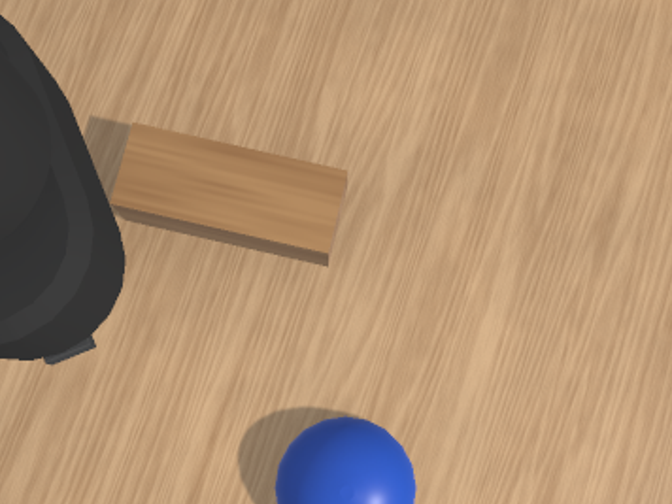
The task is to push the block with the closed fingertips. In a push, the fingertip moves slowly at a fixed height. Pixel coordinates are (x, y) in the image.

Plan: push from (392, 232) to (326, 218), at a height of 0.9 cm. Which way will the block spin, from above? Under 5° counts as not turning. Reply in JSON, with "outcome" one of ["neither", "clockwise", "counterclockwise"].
{"outcome": "neither"}
